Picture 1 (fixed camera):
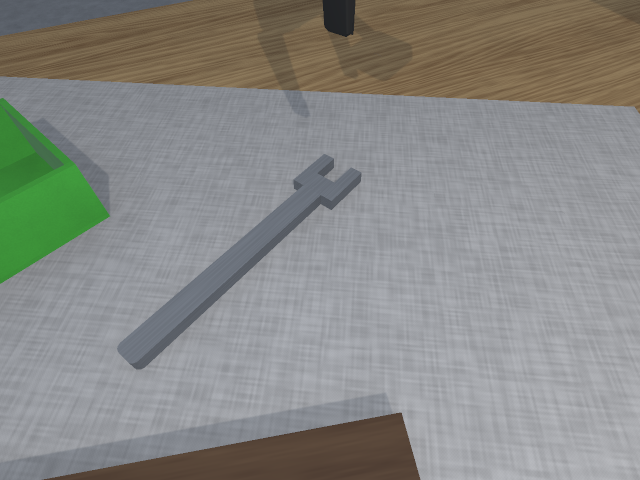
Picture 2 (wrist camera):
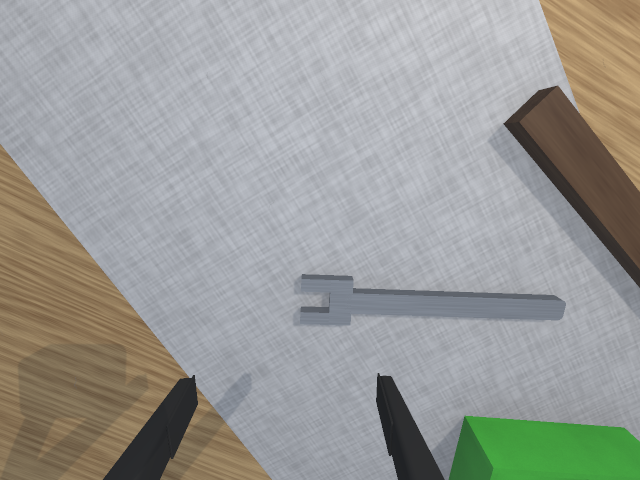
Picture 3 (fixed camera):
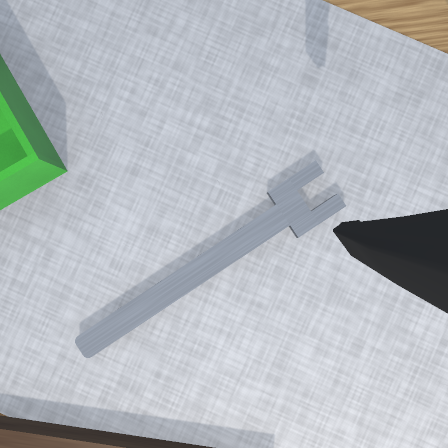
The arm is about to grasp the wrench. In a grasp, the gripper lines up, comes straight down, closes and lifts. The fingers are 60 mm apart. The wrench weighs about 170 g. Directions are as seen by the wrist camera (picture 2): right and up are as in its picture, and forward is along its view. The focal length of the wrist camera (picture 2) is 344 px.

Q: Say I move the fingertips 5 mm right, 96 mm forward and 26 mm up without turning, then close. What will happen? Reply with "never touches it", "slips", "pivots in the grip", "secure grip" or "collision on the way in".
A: secure grip

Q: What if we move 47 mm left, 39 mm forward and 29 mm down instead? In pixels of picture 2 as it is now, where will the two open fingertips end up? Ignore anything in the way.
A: (122, 416) and (257, 414)

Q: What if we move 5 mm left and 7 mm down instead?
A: (182, 411) and (362, 409)

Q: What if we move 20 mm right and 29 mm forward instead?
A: (269, 359) and (413, 357)

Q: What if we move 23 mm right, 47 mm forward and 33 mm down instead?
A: (281, 415) and (409, 414)

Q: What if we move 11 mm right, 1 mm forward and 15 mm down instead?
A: (231, 433) and (409, 431)

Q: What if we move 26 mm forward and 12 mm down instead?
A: (218, 391) and (365, 389)
